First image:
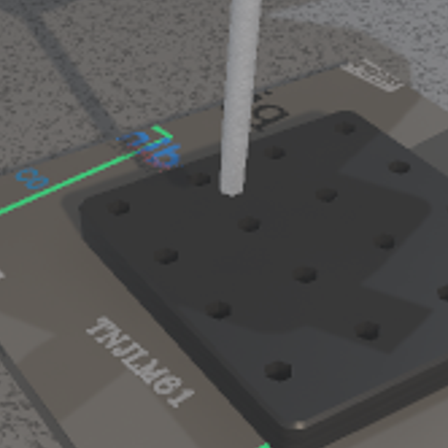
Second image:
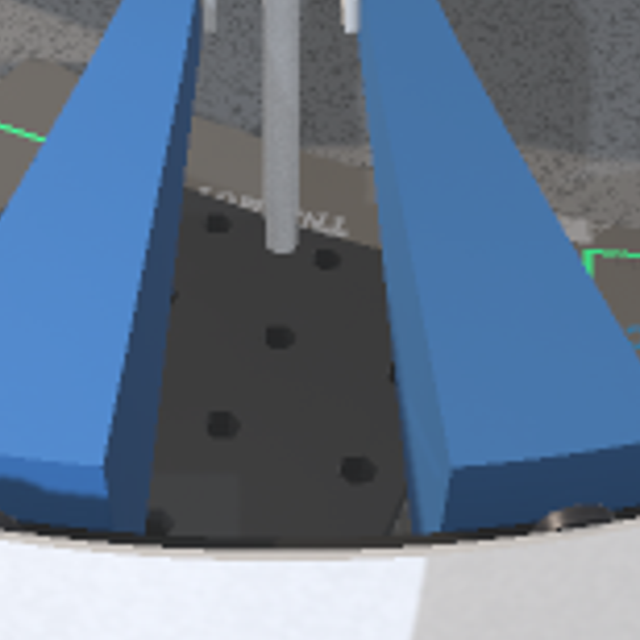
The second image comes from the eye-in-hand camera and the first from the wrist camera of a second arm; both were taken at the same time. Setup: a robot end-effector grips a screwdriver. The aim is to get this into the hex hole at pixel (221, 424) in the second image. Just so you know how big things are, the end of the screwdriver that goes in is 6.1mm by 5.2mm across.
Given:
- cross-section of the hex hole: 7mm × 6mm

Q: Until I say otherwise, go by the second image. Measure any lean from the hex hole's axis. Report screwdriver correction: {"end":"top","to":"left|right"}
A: {"end":"top","to":"right"}
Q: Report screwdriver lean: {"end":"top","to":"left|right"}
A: {"end":"top","to":"left"}
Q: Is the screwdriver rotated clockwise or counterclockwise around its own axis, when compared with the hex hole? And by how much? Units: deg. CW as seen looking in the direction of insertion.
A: Unclear from this view: probably between 15 degrees clockwise and 23 degrees counterclockwise. I'd look again from closer, or from another side.
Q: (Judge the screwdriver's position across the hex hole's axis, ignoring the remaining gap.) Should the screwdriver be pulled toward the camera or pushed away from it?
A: pulled
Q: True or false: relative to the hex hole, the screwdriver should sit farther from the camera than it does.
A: False
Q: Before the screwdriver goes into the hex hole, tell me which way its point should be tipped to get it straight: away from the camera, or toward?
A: Away
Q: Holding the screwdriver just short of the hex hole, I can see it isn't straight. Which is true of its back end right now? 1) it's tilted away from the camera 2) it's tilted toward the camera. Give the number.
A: 1
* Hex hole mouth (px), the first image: [326, 194]
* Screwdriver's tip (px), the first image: [231, 189]
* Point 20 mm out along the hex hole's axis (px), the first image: [332, 129]
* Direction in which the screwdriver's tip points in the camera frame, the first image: [-0.04, 0.69, 0.72]
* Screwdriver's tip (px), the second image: [281, 245]
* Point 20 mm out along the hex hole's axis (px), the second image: [228, 360]
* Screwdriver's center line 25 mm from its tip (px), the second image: [281, 146]
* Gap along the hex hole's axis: 16.7 mm
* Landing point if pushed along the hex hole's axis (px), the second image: [274, 300]
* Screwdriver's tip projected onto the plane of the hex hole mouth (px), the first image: [229, 244]
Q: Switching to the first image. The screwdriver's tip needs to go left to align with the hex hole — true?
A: No
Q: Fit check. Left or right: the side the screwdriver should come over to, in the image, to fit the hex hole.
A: Right
